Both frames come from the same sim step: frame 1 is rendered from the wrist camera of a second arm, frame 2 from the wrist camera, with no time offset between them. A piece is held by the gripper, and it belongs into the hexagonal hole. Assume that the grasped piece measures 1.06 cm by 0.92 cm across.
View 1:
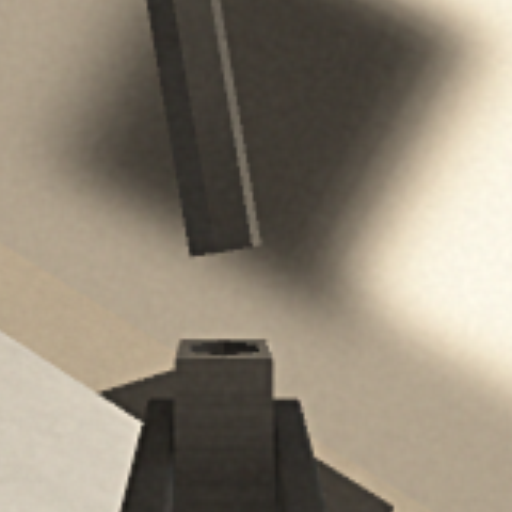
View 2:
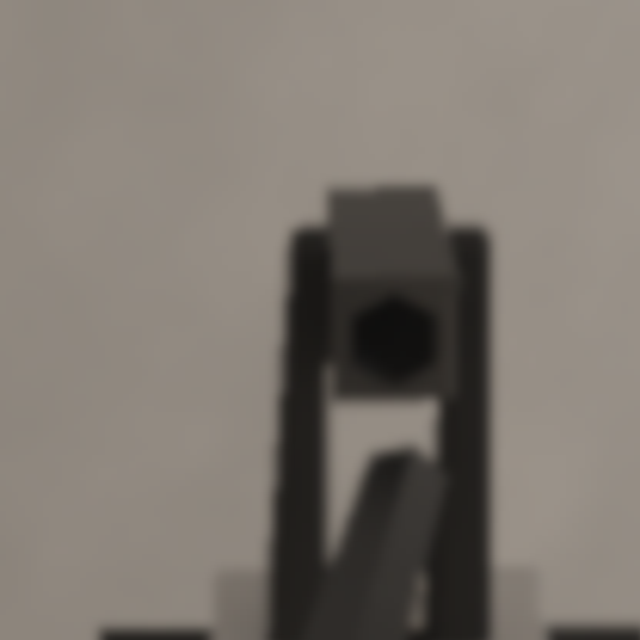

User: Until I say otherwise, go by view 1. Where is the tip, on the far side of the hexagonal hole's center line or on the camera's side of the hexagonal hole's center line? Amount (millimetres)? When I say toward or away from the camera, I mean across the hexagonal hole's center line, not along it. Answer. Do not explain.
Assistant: camera's side, 11.2 mm
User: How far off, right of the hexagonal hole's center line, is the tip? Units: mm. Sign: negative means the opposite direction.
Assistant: 0.3
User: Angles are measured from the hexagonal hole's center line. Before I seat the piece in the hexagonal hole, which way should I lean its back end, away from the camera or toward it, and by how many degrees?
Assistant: Toward the camera, by 4 degrees.
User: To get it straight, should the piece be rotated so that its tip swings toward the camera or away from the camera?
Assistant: Away from the camera
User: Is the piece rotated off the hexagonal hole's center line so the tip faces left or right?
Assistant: right
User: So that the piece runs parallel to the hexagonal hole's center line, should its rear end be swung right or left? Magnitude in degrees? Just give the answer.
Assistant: right, 10°
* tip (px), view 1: (225, 251)
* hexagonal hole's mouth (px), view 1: (223, 348)
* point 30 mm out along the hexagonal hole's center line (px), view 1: (223, 153)
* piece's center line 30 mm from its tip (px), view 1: (190, 41)
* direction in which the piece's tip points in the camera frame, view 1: [0.17, 0.99, 0.03]
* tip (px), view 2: (401, 485)
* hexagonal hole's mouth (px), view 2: (394, 340)
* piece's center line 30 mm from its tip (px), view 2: (367, 600)
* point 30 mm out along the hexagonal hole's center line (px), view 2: (407, 449)
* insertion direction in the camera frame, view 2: [0.03, -0.45, 0.89]
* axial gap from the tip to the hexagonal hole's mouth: 16.2 mm
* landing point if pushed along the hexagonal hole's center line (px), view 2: (394, 425)
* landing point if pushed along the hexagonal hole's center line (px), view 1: (225, 363)
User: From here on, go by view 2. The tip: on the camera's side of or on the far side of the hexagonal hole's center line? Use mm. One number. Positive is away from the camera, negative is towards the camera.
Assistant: 11.1
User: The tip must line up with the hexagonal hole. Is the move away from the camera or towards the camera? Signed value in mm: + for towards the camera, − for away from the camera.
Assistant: 11.1
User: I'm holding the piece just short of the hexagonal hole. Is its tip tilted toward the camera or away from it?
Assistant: Away from the camera.
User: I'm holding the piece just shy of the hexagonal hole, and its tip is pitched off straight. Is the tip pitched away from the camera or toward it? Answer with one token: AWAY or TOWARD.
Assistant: AWAY
